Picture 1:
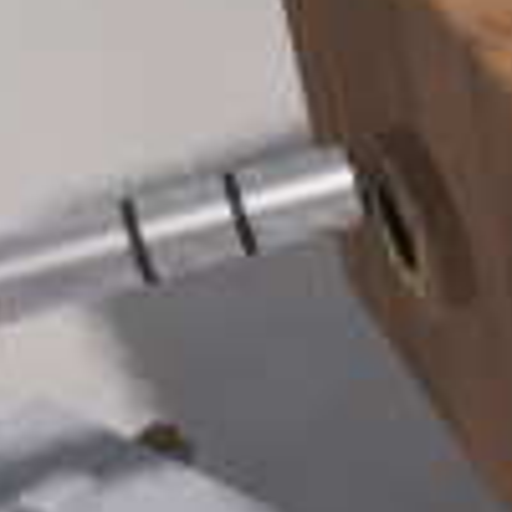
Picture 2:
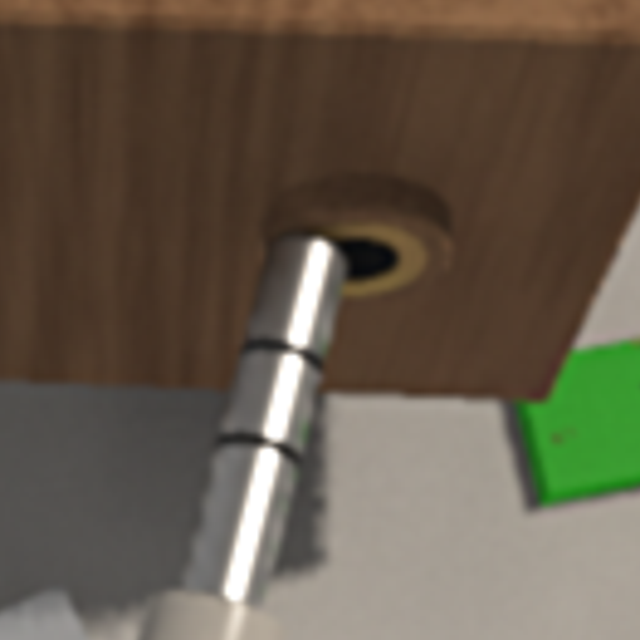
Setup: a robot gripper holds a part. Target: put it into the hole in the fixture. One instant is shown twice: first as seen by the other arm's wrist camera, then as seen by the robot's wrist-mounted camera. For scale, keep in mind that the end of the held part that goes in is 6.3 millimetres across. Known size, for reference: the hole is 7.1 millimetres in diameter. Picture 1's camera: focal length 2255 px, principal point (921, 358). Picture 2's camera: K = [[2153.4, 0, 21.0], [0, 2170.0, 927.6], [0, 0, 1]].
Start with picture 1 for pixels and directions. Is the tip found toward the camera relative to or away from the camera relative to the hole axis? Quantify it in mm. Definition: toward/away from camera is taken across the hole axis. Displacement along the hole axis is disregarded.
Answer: 1.4 mm away
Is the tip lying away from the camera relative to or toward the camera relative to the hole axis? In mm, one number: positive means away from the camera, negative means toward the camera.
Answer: 1.4
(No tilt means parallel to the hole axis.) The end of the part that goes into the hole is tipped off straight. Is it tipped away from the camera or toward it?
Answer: toward
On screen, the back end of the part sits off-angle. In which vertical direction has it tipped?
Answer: Up
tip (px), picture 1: (365, 179)
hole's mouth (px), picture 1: (397, 228)
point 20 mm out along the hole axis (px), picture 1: (139, 324)
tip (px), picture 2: (308, 248)
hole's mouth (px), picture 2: (354, 259)
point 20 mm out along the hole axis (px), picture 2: (348, 502)
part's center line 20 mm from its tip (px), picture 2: (247, 493)
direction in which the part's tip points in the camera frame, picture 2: [0.25, -0.96, 0.13]
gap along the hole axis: 0.6 mm
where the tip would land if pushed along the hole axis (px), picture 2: (309, 241)
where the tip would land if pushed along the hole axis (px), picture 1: (373, 177)
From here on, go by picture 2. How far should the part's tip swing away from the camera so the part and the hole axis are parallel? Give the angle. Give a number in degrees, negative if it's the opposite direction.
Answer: 2.2
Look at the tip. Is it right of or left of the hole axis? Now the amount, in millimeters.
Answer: 3.6 mm left
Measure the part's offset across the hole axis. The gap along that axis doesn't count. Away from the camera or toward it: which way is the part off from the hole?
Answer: toward
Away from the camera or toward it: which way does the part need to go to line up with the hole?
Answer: away
